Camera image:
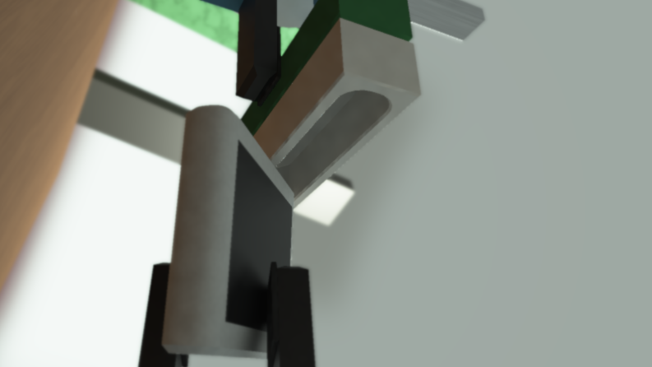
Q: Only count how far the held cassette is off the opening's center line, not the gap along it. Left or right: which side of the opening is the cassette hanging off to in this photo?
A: left
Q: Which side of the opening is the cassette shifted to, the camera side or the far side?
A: The camera side, 7.5 mm.
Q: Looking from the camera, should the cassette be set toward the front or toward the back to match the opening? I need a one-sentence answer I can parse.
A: It should be set toward the back.
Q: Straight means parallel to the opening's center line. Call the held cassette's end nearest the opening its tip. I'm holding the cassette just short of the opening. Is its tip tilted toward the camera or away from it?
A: Toward the camera.
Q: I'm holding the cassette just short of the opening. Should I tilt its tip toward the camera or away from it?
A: Away from the camera.
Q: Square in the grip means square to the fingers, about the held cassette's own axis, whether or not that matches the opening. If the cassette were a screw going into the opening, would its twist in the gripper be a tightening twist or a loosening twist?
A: It would be a loosening twist of 20 degrees.
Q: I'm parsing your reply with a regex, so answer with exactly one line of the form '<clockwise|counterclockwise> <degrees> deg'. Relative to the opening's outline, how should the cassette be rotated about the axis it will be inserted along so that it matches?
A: clockwise 39 deg
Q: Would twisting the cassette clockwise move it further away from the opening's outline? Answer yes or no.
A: No
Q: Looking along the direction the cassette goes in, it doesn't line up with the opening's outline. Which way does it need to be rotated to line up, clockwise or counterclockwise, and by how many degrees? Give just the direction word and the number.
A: clockwise 39
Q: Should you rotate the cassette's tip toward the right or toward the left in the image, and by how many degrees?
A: Toward the left, 3°
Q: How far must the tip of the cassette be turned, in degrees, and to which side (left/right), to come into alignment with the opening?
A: 3 degrees, left
